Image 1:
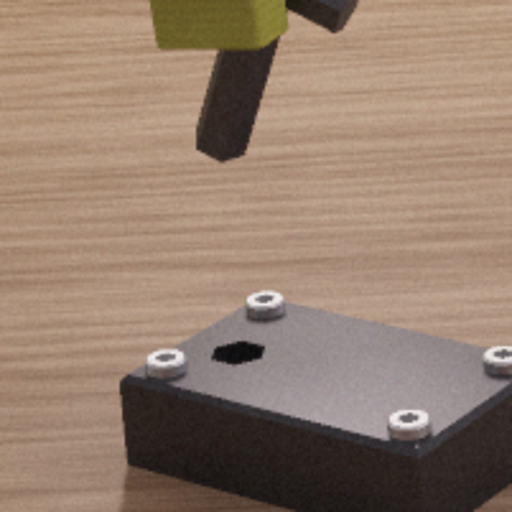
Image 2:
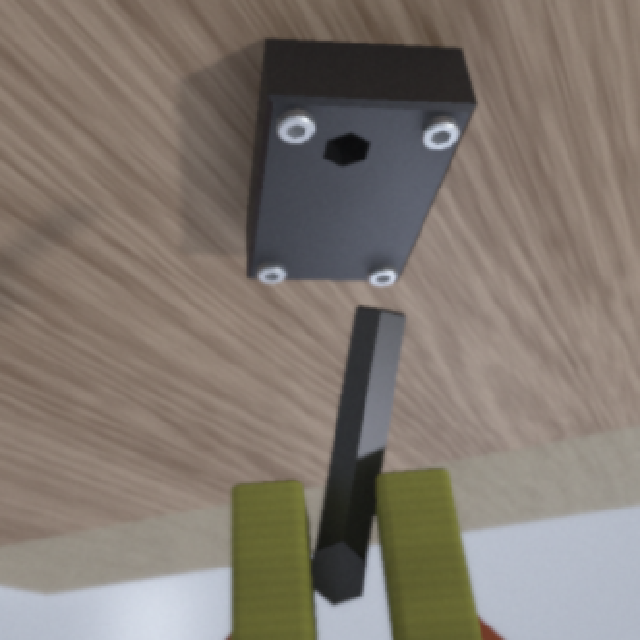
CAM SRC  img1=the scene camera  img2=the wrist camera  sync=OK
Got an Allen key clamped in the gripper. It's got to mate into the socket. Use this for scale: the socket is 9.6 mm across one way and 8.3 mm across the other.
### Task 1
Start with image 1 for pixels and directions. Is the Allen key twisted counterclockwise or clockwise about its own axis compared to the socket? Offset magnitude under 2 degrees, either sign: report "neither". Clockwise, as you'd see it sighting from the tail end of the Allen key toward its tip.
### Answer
counterclockwise
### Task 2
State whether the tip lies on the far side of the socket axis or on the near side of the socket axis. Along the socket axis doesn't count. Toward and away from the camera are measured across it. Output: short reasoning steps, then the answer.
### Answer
Image 1: tip at (219, 144), socket at (238, 352)
Image 2: tip at (381, 310), socket at (346, 150)
Let g be the gap along the axis, d the offset away from image 1's camera, and s the offset to the right in image 1
s ≈ -0.1 mm
In image 1 it looks 33.0 mm out along the axis: 0.91 g + 0.41 d = 33.0
In image 2 it looks 2.4 mm across the axis (right is positive): 0.9 d + 0.43 s = 2.4
Solving: g = 35.0 mm, d = 2.7 mm
=> far side
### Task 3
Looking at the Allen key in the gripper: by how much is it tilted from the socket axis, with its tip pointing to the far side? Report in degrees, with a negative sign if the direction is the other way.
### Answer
26
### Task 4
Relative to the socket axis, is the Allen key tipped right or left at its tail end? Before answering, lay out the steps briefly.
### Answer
Tip at (219, 144)
10 mm back along its center line: (232, 100)
If it were straight, that would be at (214, 85)
The difference has a component of 16.2 px right
At about 6.36 px/mm, that's 16.2 / 6.36 = 2.5 mm
Its tail end leans asin(2.5 / 10) = 14° that way, so its tip points left
=> right
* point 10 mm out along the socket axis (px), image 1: (233, 295)
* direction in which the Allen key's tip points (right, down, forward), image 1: [-0.23, 0.73, 0.64]
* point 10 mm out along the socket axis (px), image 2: (351, 192)
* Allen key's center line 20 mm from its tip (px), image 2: (360, 438)
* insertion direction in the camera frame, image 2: [-0.03, -0.83, 0.56]
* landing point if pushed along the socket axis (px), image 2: (359, 144)
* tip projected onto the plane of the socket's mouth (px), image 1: (237, 346)
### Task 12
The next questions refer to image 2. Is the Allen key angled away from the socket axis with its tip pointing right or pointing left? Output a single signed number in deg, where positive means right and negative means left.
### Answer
16
